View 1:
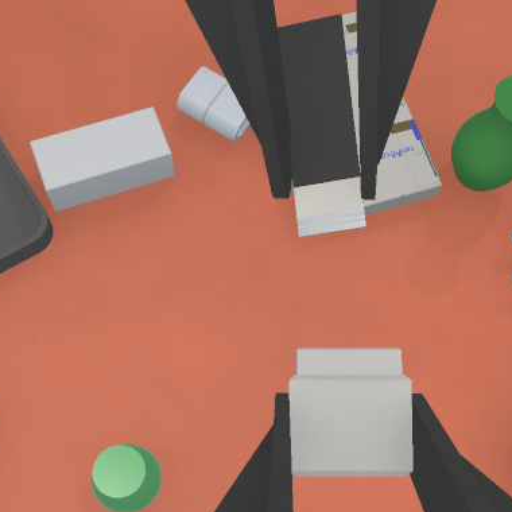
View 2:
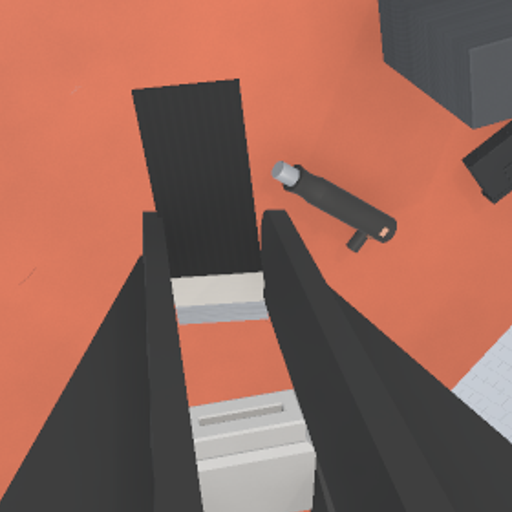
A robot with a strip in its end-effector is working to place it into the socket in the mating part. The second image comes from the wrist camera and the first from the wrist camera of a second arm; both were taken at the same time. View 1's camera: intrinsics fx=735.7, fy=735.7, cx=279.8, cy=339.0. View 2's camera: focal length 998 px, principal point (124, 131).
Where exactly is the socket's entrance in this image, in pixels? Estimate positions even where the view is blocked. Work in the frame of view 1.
(347, 349)
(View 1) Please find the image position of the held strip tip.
(332, 232)
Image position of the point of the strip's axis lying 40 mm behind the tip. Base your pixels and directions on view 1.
(310, 39)
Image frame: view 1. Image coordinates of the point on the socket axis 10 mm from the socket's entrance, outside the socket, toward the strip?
(347, 298)
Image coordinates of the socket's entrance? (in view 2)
(241, 414)
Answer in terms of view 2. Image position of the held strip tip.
(223, 320)
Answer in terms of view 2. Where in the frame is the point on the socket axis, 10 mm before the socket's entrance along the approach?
(241, 373)
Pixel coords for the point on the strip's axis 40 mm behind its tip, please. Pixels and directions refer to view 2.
(188, 109)
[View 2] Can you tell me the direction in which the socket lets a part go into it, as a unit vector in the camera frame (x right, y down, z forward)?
[0.07, 0.80, 0.59]
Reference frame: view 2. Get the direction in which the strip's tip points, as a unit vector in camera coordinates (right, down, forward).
[0.17, 0.78, 0.60]
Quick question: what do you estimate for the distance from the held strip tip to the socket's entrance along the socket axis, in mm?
23.3 mm
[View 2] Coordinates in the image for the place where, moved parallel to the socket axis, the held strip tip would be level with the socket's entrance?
(224, 418)
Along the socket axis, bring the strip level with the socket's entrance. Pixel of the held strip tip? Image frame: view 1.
(333, 349)
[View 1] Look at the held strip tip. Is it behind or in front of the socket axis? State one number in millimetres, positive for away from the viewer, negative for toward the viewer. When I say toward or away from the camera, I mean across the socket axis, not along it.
-0.5
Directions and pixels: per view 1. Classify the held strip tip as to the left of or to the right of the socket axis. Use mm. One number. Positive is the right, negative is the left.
-2.8
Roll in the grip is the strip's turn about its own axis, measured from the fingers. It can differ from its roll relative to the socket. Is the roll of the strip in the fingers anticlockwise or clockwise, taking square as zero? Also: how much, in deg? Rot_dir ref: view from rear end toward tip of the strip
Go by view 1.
clockwise, 4.6°
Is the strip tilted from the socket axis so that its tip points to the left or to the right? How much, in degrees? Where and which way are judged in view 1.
right, 5.9°
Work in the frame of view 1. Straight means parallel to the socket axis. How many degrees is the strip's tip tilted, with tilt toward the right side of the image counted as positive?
5.9°
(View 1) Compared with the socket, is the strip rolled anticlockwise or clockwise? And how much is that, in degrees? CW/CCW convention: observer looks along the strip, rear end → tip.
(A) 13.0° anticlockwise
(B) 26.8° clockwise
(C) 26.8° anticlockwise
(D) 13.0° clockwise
D
